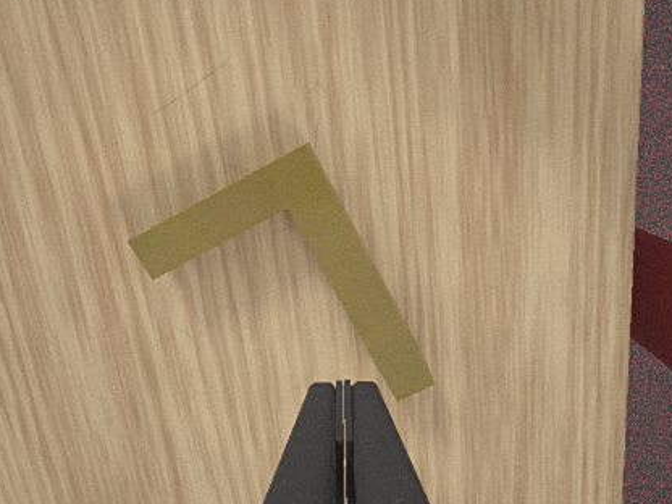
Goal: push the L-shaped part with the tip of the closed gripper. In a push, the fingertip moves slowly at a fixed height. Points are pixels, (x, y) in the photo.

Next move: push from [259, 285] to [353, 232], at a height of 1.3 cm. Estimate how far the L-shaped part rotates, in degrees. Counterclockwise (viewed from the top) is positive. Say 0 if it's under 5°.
0
